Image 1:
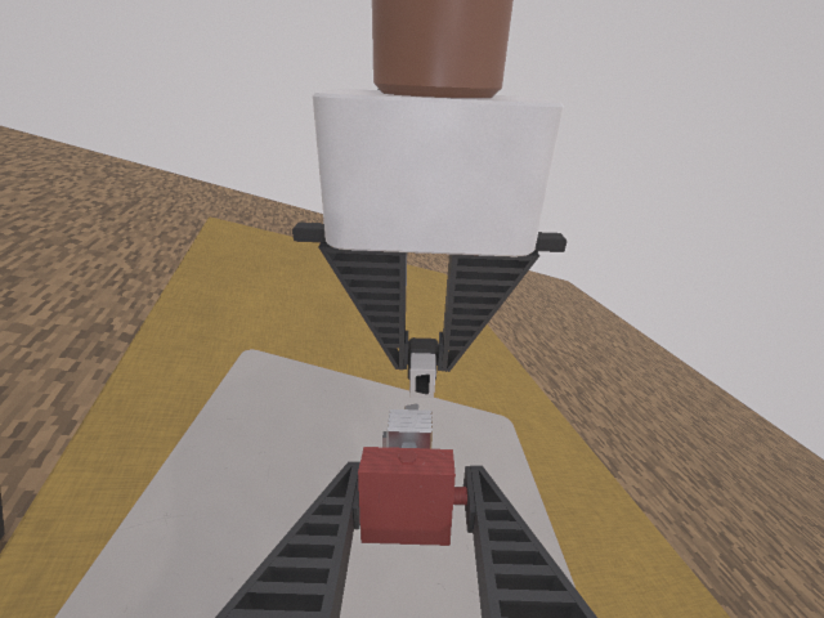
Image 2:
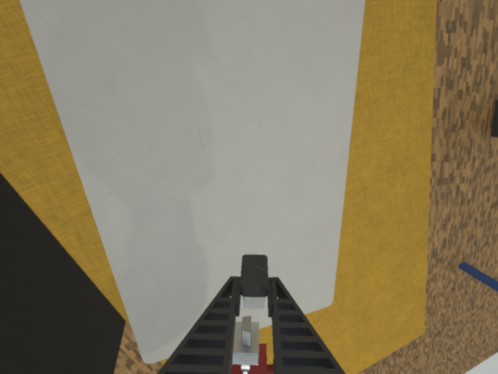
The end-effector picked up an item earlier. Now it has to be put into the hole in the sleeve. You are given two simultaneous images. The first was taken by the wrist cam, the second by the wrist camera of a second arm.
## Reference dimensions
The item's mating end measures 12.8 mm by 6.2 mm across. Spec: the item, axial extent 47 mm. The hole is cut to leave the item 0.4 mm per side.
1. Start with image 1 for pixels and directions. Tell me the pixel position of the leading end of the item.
(411, 415)

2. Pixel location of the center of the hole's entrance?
(422, 384)

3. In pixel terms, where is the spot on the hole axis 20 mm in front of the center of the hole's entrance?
(421, 416)

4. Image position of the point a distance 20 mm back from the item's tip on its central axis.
(409, 448)

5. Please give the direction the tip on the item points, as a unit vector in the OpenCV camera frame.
[0.01, -0.35, 0.94]

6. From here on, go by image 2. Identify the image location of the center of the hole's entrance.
(254, 294)

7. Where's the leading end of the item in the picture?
(246, 323)

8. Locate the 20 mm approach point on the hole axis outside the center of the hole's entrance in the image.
(253, 313)

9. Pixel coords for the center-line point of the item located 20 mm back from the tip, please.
(246, 346)

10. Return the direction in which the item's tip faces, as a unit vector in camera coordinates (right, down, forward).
[0.02, -0.95, -0.31]

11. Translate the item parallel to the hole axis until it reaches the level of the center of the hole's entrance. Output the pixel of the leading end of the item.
(246, 301)

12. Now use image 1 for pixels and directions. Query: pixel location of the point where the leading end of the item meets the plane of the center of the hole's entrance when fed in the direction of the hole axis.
(413, 376)

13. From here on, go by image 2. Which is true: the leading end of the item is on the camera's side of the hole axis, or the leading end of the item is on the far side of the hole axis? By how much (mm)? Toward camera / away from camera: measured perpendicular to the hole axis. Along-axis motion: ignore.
4 mm to the camera's side

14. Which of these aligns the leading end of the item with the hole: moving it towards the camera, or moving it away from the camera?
Away

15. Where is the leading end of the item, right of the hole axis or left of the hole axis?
Left

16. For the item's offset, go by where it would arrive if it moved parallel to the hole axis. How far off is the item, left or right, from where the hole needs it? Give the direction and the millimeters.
5 mm left

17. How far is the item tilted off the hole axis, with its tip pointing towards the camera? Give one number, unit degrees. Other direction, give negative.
-12

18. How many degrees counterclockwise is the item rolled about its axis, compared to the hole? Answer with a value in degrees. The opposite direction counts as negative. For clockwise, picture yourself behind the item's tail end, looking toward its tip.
1

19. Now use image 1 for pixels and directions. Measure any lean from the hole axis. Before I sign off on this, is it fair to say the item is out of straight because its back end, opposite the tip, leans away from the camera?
No

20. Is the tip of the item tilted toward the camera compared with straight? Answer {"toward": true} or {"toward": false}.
{"toward": false}
